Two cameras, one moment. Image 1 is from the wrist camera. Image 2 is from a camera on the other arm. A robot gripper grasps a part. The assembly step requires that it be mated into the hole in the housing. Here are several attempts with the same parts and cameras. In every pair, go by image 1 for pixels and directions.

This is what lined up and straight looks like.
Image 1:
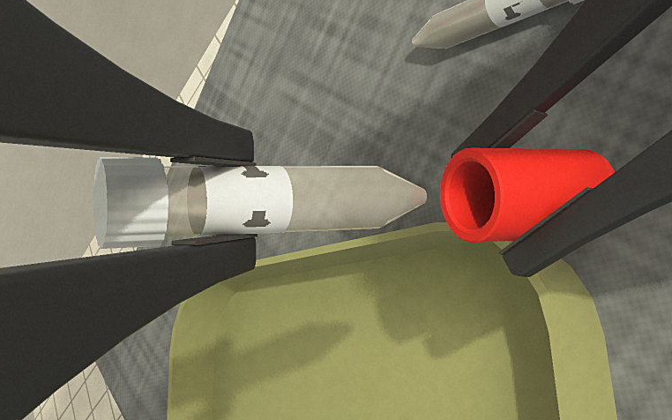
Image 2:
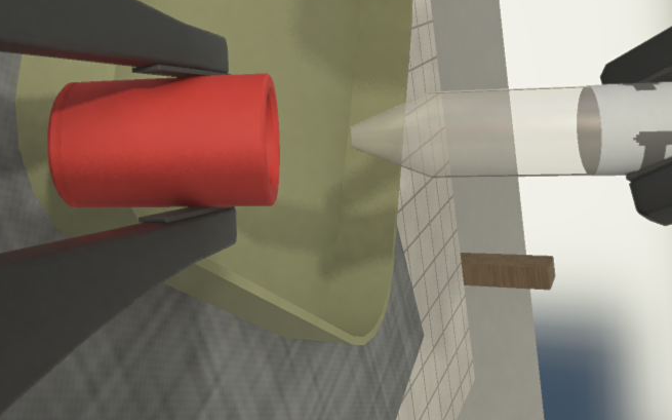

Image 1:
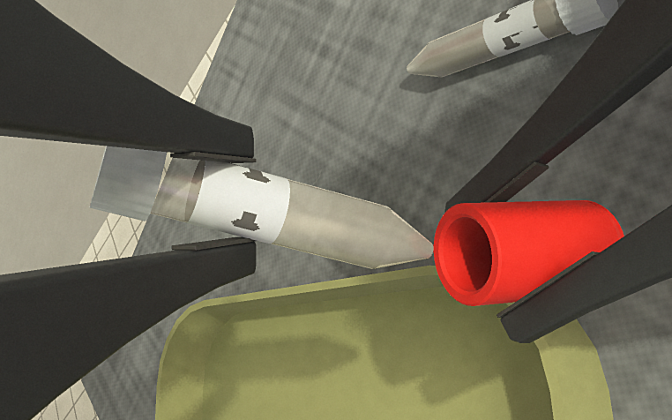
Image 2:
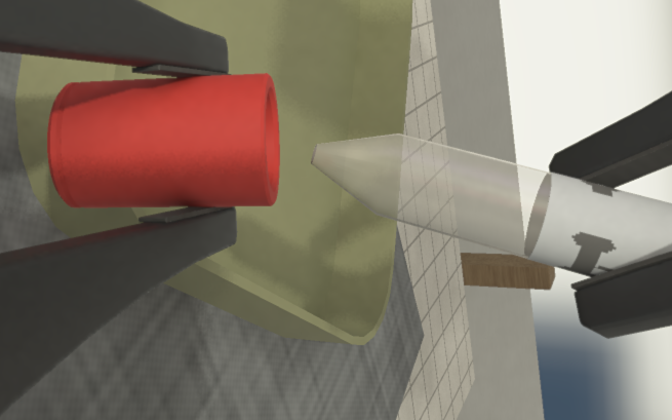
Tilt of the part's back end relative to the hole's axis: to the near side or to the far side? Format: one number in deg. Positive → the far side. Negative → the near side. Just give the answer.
5

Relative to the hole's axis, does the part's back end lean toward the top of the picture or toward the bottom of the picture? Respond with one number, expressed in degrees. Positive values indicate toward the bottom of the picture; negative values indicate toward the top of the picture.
-16
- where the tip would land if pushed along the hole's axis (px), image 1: (454, 249)

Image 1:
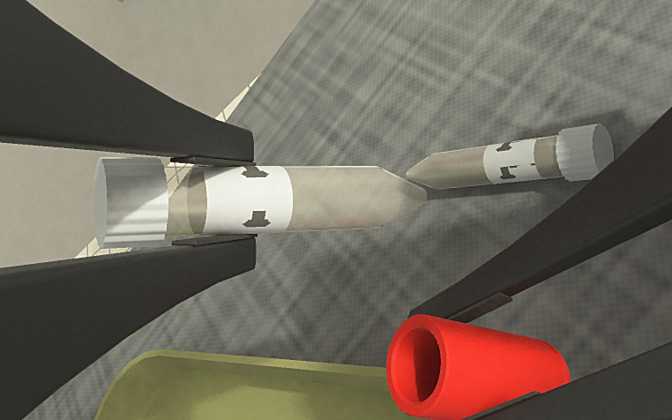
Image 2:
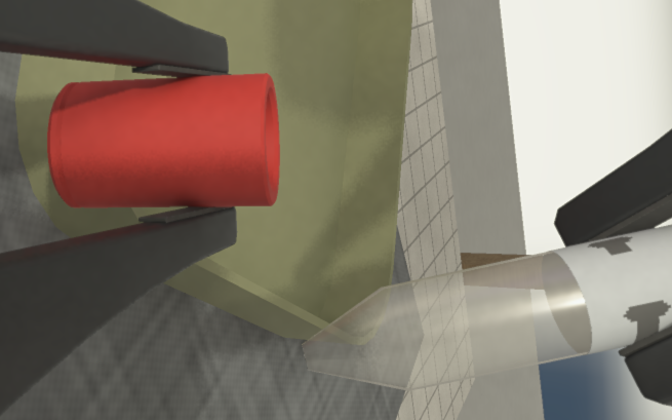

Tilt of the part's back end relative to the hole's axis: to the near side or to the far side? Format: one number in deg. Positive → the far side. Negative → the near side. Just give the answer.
0

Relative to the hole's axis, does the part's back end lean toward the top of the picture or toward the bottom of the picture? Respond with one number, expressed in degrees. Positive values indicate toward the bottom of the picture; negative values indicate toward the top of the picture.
15
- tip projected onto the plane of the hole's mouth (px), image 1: (443, 202)

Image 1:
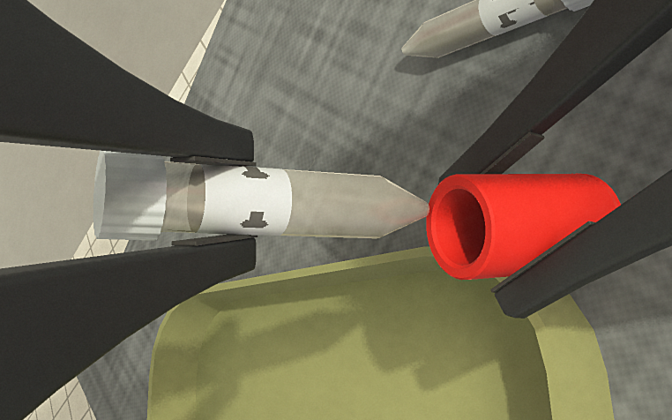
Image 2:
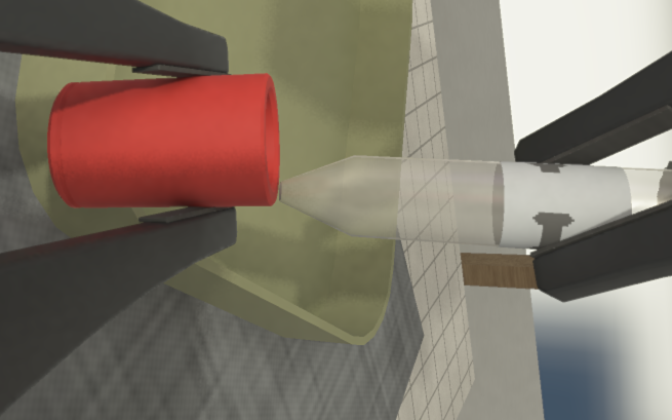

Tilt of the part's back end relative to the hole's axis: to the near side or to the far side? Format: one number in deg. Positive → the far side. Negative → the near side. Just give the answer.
1

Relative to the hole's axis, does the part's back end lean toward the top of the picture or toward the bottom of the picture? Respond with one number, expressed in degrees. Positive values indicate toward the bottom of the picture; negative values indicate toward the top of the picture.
-4
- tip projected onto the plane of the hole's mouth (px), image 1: (425, 209)
